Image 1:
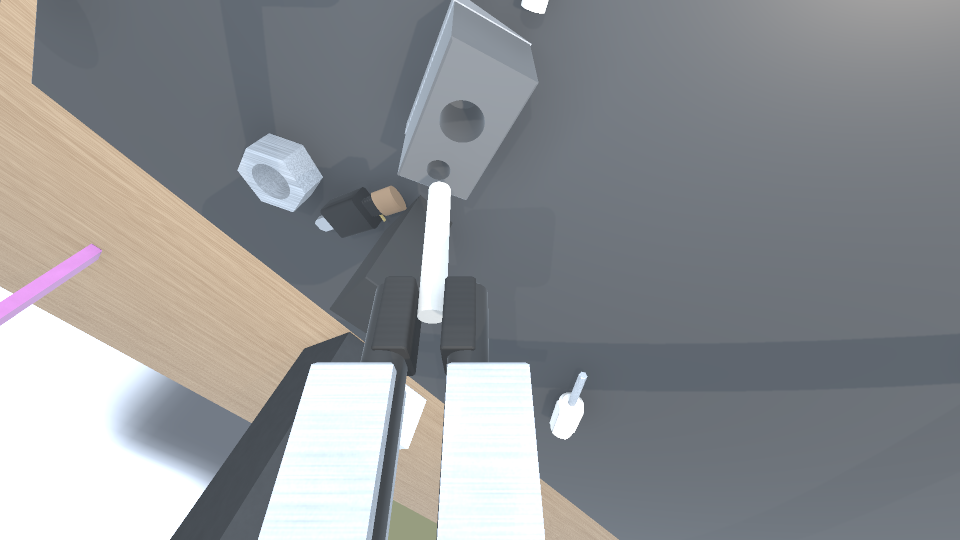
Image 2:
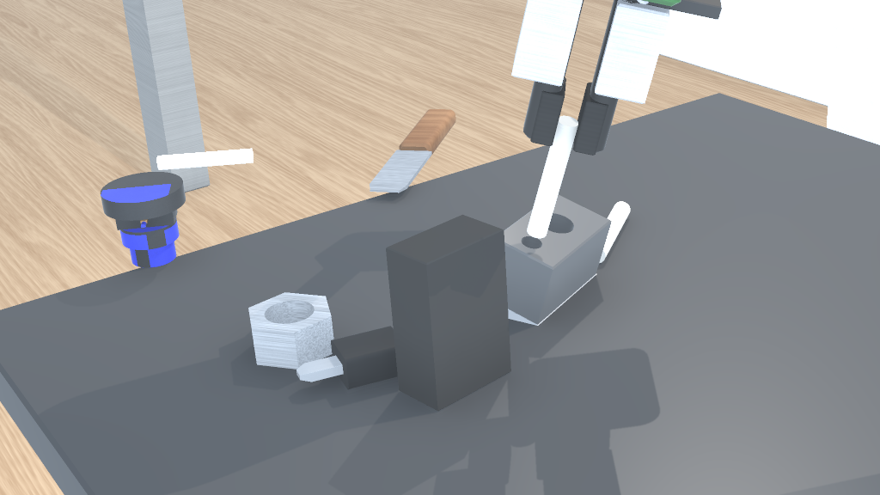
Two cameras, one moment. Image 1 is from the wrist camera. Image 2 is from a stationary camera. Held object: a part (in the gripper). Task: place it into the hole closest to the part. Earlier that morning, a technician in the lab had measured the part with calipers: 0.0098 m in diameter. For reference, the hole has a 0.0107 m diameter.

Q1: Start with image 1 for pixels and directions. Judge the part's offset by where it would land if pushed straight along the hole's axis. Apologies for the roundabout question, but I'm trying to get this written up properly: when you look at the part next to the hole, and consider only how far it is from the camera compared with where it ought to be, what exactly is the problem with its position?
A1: It's too far from the camera
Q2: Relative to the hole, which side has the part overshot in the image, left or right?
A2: Right
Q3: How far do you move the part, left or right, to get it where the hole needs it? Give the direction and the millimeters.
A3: 1.4 mm left
